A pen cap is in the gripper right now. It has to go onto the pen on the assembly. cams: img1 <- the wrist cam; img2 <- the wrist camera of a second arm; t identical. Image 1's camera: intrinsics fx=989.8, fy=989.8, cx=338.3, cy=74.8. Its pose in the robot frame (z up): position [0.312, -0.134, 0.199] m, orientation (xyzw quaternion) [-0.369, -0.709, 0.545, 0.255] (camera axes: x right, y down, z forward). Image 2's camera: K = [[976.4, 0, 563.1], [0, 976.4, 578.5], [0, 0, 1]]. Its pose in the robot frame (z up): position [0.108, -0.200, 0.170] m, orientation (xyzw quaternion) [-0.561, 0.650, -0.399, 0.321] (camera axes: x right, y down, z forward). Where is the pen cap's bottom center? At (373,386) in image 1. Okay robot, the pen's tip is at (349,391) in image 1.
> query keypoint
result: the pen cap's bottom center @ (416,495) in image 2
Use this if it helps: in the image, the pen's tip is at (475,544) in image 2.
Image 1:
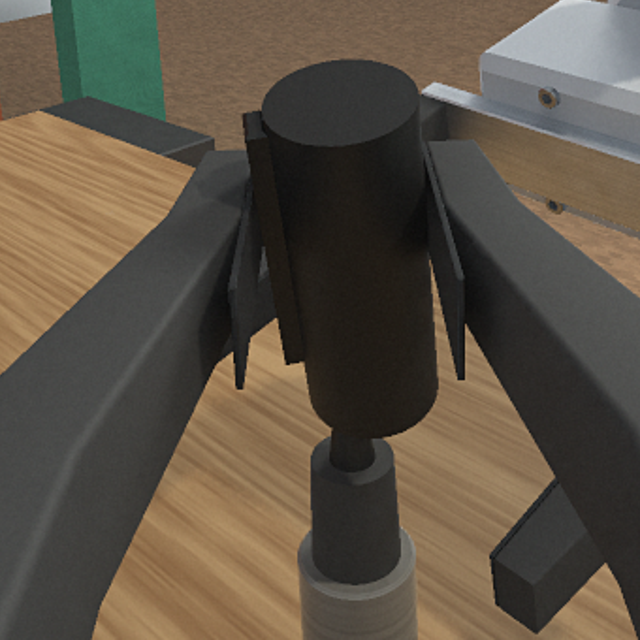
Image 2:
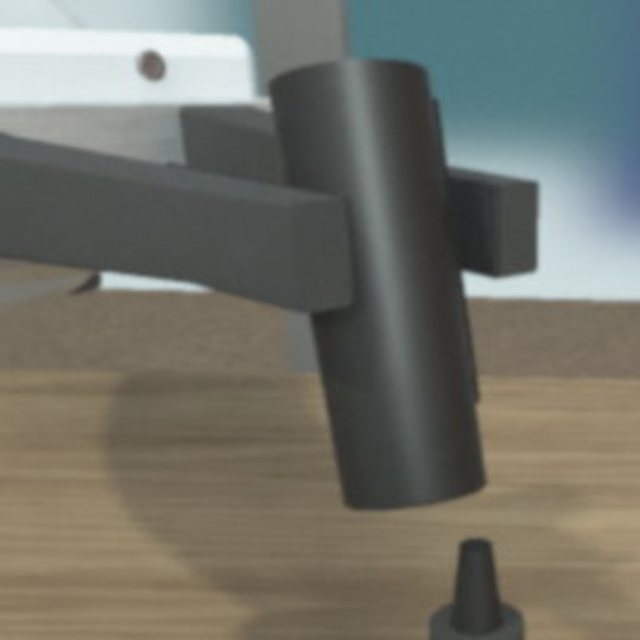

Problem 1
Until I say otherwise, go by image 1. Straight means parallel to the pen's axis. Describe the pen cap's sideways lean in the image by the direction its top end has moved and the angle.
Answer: Left, 3°
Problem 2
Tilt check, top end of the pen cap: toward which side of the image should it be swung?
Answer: Right
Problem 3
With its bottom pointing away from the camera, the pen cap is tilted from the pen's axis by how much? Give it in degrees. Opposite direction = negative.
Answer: 15
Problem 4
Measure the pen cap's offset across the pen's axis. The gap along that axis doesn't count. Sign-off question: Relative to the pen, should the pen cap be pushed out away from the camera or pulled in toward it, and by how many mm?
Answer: Out away from the camera, 6.9 mm
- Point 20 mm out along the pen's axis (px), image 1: (344,264)
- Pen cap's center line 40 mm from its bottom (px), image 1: (345,144)
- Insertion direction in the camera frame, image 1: [0.04, 0.96, 0.28]
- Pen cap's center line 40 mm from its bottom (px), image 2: (358,140)
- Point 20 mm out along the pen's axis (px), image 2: (473,385)
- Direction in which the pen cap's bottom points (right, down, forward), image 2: [0.12, 0.96, 0.26]
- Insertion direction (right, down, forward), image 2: [-0.03, 0.88, 0.48]
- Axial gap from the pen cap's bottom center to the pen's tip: 5.3 mm
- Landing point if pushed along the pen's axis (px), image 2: (418,534)
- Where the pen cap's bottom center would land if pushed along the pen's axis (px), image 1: (374,420)
